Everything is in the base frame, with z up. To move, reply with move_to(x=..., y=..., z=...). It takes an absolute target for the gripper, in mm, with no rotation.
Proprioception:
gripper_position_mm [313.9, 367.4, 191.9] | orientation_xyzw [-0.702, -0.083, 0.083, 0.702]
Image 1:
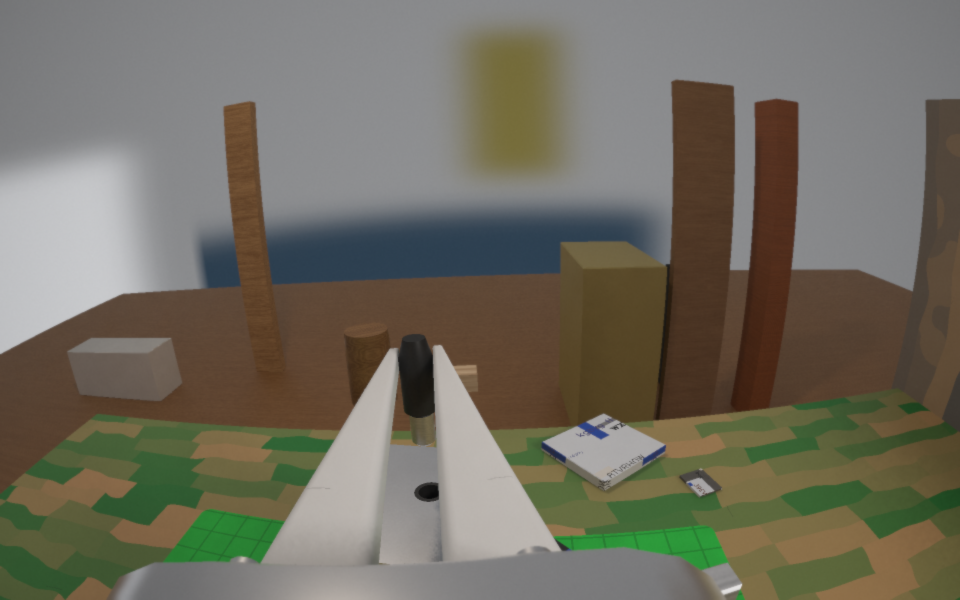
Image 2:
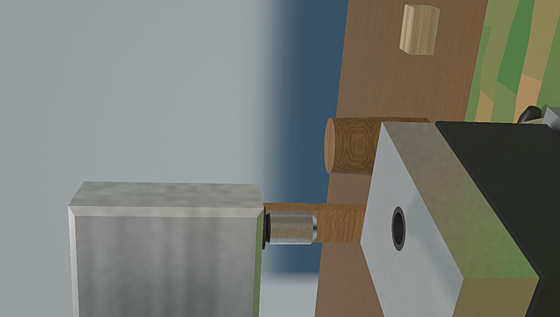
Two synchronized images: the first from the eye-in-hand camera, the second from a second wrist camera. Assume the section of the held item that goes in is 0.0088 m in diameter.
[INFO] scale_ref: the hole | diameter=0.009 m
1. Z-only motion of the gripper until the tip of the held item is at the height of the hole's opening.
move_to(x=313.9, y=367.4, z=168.4)
